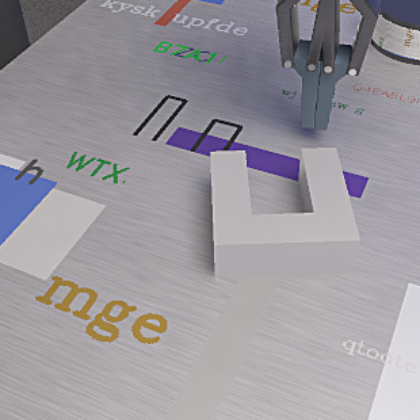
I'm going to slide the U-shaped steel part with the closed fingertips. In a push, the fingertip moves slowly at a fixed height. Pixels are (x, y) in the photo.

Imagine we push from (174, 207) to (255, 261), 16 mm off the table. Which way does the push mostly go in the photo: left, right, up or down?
right

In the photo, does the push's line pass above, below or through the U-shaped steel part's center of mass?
Below it

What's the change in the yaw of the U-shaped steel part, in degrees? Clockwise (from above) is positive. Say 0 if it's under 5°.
-31
